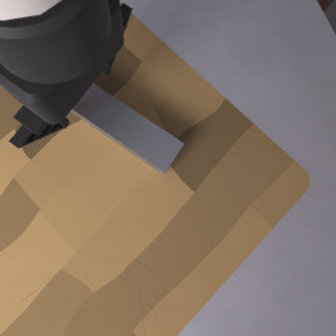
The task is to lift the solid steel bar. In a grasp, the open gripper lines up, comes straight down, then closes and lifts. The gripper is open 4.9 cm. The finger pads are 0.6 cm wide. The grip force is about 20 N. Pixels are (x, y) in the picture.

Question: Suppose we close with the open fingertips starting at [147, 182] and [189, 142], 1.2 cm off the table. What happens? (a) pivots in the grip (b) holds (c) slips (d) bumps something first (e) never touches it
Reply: a
